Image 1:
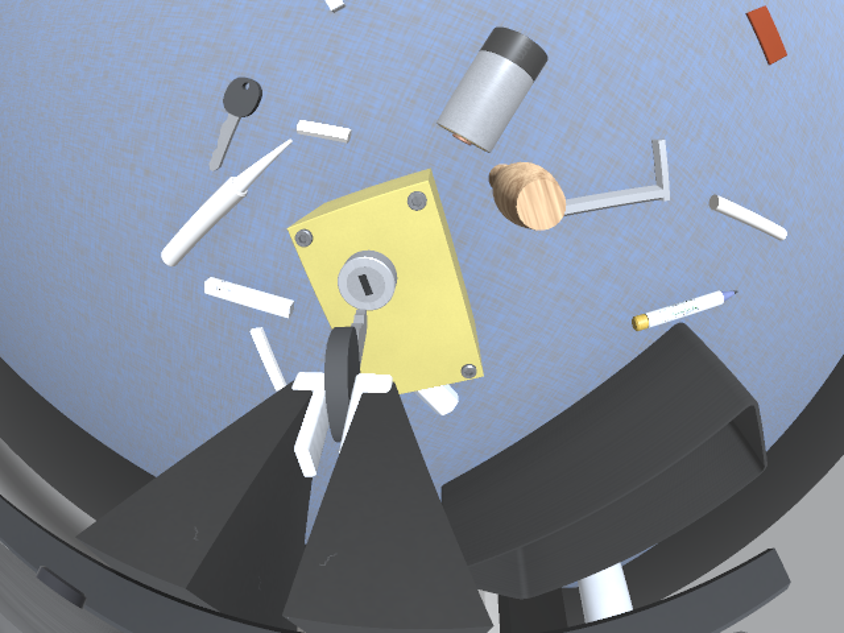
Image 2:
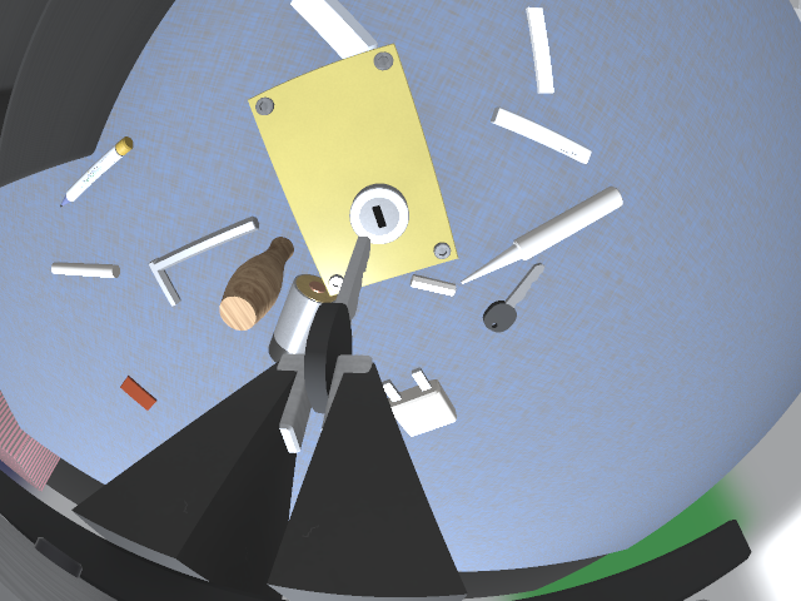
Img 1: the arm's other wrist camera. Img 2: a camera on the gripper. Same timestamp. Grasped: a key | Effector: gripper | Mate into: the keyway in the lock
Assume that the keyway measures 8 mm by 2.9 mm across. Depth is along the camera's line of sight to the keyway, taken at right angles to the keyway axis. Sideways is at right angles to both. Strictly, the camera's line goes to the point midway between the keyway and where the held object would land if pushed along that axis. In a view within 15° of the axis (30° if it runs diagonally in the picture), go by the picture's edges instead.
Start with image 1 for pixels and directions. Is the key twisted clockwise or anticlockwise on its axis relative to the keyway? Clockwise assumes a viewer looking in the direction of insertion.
Clockwise

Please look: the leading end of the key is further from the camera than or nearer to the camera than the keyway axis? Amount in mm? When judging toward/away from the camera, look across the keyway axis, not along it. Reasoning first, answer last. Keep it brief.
Image 1: tip at [362, 315], keyway at [365, 285]
Image 2: tip at [365, 242], keyway at [379, 216]
Let g be the gap along the axis, d the offset away from image 1's camera, and s the offset to the right in image 1
s ≈ 2.7 mm
In image 1 it looks 8.3 mm out along the axis: 0.44 g + 0.9 d - 0.02 s = 8.3
In image 2 it looks 7.5 mm out along the axis: 0.27 g - 0.9 d - 0.33 s = 7.5
Solving: g = 23.6 mm, d = -2.2 mm
So: 2.2 mm nearer

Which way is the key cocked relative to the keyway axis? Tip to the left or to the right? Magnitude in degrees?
2° left

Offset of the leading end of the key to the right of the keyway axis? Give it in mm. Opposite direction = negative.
2.7

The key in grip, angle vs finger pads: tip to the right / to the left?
Left

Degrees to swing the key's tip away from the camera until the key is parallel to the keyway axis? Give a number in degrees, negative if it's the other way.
-13
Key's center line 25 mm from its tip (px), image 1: [353, 349]
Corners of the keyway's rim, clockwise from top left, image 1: [357, 276], [365, 273], [373, 293], [365, 296]
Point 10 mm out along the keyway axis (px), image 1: [360, 297]
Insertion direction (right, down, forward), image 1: [0.04, -0.48, 0.88]
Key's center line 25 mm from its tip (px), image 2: [347, 301]
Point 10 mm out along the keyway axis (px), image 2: [378, 225]
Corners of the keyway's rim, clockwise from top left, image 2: [371, 207], [379, 204], [386, 225], [379, 228]
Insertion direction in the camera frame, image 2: [-0.04, -0.50, 0.86]
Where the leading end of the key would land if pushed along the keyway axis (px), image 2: [369, 219]
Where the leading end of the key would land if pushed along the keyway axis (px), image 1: [375, 282]

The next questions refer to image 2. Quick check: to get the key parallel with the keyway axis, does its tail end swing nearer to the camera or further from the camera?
Nearer

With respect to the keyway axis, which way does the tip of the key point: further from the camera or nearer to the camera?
Nearer
